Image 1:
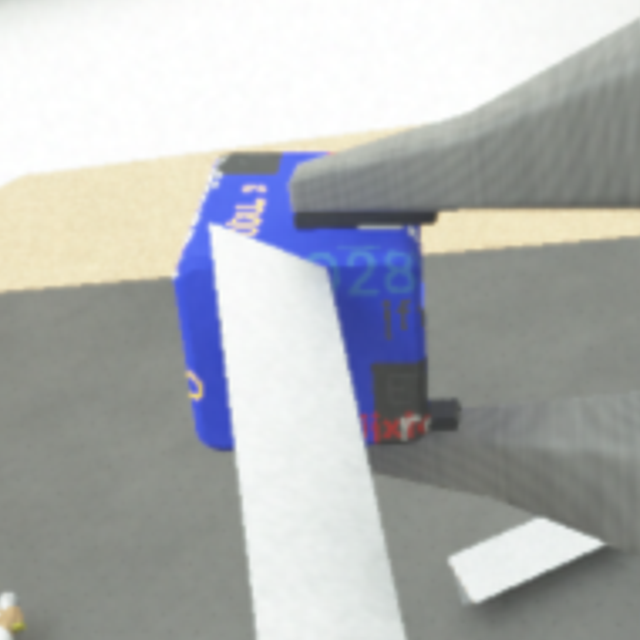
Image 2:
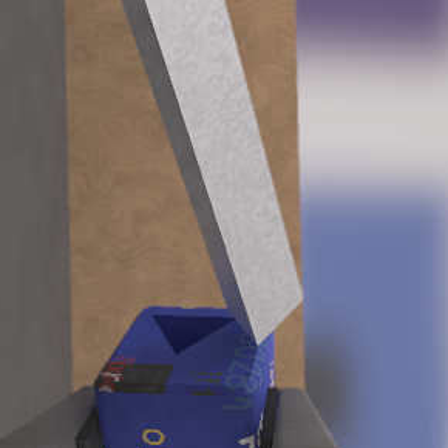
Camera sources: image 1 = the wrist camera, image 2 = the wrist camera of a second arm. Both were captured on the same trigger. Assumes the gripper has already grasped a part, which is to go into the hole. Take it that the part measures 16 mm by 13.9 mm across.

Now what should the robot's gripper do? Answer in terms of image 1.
Swing the part's rear end 11 degrees left and 9 degrees to the near side, pivoting on its tip. Move the part 0.41 cm right and 1.48 cm to the far side. Then guide it straight in.

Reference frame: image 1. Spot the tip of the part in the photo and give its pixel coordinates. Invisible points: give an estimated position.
(254, 272)

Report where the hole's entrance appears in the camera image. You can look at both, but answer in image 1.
(266, 370)

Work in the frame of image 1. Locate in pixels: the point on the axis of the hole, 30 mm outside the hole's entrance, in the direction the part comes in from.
(247, 474)

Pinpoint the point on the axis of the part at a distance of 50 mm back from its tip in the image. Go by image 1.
(292, 525)

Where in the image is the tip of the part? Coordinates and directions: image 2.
(263, 319)

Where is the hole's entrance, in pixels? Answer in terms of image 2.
(189, 328)

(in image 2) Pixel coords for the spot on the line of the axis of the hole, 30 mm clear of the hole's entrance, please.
(176, 183)

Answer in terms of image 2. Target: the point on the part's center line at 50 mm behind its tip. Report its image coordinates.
(184, 66)

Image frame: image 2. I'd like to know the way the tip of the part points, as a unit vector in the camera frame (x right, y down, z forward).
[0.21, 0.81, 0.54]

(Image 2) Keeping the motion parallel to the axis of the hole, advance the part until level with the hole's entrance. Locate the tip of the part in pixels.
(263, 331)

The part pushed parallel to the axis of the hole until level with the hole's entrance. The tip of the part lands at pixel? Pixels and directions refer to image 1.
(256, 265)

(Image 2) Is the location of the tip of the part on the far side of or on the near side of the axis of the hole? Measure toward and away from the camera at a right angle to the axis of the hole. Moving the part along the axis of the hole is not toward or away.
near side

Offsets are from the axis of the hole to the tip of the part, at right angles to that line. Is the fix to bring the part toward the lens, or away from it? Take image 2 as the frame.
Away from the lens, 3.3 mm.

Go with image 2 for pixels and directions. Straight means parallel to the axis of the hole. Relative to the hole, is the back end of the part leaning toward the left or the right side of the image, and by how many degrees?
Toward the left side, 13 degrees
